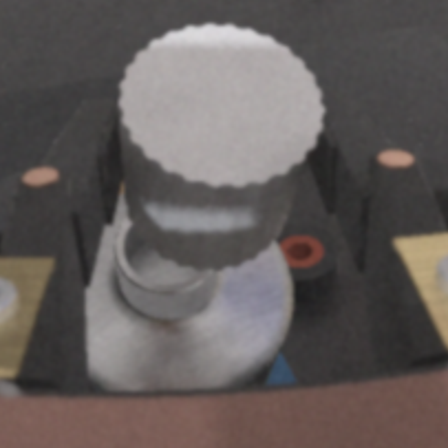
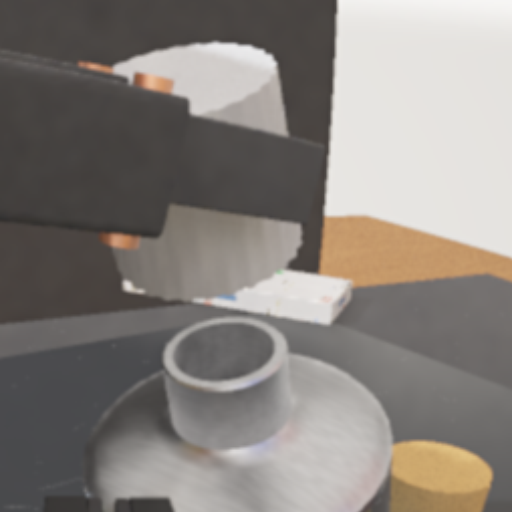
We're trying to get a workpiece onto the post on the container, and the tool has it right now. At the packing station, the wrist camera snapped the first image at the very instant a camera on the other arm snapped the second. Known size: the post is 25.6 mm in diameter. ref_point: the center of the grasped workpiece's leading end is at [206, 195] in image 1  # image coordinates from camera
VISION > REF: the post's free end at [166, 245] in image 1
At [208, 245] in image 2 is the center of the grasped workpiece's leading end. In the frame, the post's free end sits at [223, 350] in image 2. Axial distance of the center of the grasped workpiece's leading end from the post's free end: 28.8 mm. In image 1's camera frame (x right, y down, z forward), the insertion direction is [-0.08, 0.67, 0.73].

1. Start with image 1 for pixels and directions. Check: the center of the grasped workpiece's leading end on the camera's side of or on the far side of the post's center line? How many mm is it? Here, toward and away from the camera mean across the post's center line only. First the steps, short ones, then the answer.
Image 1: leading end at [206, 195], post at [166, 245]
Image 2: leading end at [208, 245], post at [223, 350]
Let g be the gap along the axis, d the offset away from image 1's camera, and s the offset to the right in image 1
s ≈ 8.6 mm
In image 1 it looks 9.6 mm out along the axis: 0.49 g + 0.87 d - 0.05 s = 9.6
In image 2 it looks 18.4 mm out along the axis: 0.83 g + 0.26 d - 0.5 s = 18.4
Solving: g = 28.8 mm, d = -4.7 mm
Answer: Camera's side, 4.7 mm
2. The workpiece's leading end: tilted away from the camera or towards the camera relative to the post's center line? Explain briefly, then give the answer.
If it were straight, the workpiece would be seen about 34° from end-on
It's seen about 30° from end-on
Its tail end leans 34 - 30 = 4° towards the camera, so its leading end points away from the camera
Answer: Away
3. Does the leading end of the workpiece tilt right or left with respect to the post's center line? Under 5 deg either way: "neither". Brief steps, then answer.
Leading end at [206, 195]
30 mm back along its center line: [222, 102]
If it were straight, that would be at [213, 92]
The difference has a component of 8.5 px right
At about 6.23 px/mm, that's 8.5 / 6.23 = 1.4 mm
Its tail end leans asin(1.4 / 30) = 3° that way, so its leading end points left
Answer: neither
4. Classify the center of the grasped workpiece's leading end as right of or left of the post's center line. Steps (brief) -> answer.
Leading end at [206, 195], post at [166, 245]
Gap along the axis ≈ 28.8 mm
Pushed straight on, it lands at [202, 262]
Its miss has a component of 36.1 px right
Scale that way ≈ 4.21 px/mm
Offset = 36.1 / 4.21 = 8.6 mm
Answer: Right
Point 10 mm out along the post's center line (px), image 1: [165, 224]
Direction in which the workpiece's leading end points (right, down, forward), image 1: [-0.13, 0.62, 0.77]
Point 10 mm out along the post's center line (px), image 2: [218, 308]
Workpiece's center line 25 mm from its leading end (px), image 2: [181, 115]
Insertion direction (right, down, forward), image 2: [0.22, 0.83, 0.51]
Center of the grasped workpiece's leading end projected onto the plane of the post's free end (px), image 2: [227, 378]
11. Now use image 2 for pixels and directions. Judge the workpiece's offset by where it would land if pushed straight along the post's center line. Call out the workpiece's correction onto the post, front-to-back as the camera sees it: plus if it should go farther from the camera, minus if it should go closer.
+9.7 mm
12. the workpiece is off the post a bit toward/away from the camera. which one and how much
toward, 9.7 mm
